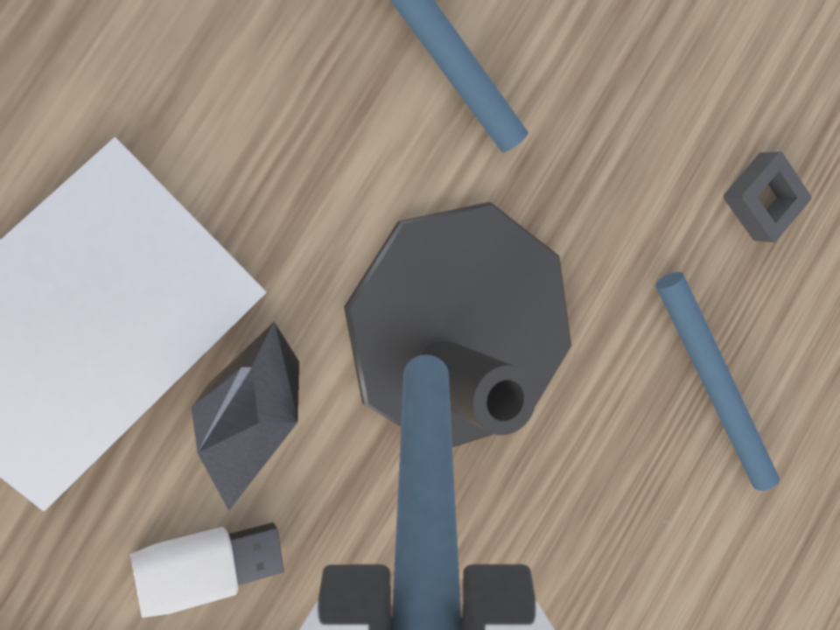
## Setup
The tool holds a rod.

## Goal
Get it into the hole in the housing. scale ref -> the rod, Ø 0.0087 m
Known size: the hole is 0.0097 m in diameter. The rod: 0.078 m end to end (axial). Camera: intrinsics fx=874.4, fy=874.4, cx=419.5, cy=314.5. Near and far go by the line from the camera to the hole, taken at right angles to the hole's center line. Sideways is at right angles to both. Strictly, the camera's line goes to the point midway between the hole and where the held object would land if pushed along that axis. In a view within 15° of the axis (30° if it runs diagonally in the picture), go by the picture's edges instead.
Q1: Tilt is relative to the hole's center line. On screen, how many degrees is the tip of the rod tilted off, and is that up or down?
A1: 24°, up

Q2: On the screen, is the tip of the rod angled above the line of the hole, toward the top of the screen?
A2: Yes

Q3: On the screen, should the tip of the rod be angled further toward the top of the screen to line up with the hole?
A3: No

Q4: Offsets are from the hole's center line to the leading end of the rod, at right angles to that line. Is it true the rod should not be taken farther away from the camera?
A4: No

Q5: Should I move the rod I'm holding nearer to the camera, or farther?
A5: I should move it farther.

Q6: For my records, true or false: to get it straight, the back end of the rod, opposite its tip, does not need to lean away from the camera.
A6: False

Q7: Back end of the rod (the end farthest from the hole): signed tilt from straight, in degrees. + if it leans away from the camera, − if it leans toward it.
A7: -13°
